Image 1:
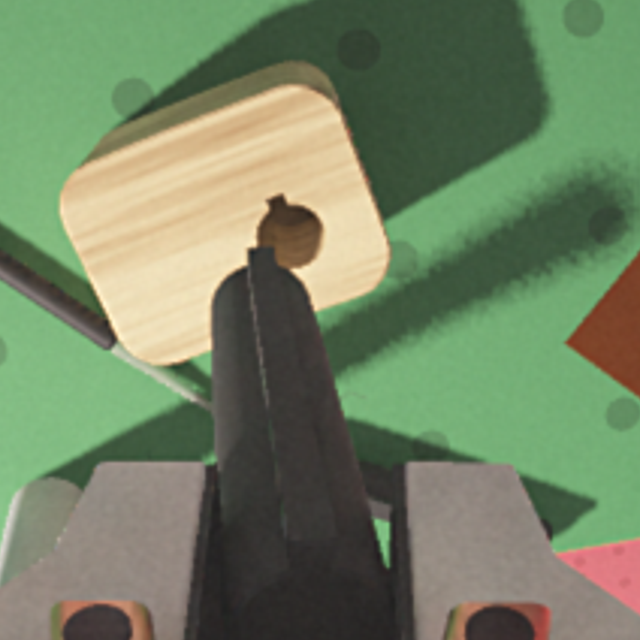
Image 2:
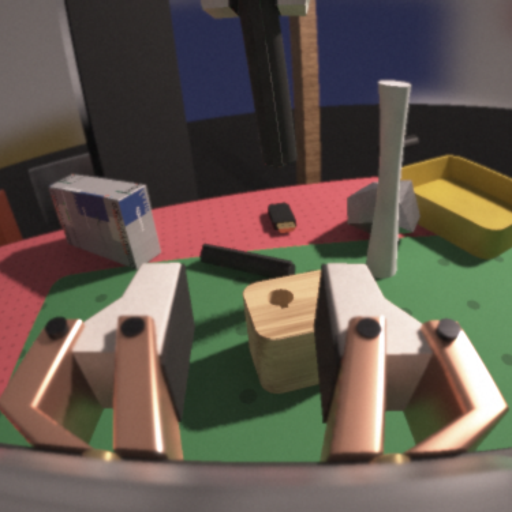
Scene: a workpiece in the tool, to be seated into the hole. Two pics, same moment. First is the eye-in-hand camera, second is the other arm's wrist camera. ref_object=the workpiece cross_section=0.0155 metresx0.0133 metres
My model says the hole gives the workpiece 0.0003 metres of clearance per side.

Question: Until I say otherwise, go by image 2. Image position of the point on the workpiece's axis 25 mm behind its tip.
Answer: x=271, y=97
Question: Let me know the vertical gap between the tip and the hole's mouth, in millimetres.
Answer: 76.6 mm
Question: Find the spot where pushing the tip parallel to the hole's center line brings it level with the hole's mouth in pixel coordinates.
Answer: x=287, y=312
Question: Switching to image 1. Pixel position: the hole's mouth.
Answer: x=290, y=236
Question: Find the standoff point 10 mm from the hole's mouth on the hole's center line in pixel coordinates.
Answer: x=291, y=250
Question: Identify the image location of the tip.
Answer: x=261, y=309
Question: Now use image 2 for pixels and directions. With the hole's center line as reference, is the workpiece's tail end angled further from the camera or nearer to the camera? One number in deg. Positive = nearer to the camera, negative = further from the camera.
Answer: -1
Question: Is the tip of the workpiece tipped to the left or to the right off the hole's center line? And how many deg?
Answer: Right, 4°
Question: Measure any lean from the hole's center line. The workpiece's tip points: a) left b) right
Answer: b
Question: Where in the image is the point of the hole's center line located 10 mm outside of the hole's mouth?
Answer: x=279, y=281
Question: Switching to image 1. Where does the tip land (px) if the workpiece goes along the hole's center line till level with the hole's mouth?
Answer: x=266, y=180
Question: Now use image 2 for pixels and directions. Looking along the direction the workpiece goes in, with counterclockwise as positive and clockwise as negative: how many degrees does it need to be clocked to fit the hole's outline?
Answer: 20°
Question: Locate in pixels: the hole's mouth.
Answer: x=280, y=297
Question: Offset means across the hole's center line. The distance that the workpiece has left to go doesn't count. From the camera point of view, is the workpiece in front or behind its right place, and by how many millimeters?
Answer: In front, 12.1 mm
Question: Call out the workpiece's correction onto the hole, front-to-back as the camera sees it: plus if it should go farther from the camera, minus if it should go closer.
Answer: +12.1 mm
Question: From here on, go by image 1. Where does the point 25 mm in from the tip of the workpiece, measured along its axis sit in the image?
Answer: x=273, y=386
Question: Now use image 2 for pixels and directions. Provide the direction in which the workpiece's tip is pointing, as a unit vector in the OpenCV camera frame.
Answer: [0.14, 0.75, 0.65]
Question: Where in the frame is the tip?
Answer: x=279, y=160
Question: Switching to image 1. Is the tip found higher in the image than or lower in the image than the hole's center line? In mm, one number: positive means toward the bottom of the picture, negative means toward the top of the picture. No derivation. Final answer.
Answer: -11.7
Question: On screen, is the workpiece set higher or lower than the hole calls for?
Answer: higher
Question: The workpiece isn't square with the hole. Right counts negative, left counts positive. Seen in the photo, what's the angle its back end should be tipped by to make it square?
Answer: 4°
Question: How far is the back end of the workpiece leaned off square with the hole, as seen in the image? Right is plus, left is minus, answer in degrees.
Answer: 4°
